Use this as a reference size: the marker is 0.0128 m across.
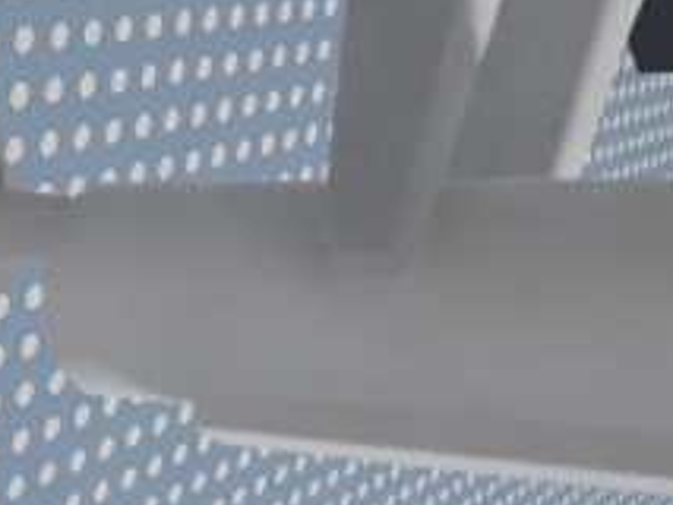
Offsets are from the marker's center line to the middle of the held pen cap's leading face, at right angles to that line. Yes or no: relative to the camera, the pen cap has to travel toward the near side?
No
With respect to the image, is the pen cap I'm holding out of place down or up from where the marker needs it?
down
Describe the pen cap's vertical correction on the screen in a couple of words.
Move it up
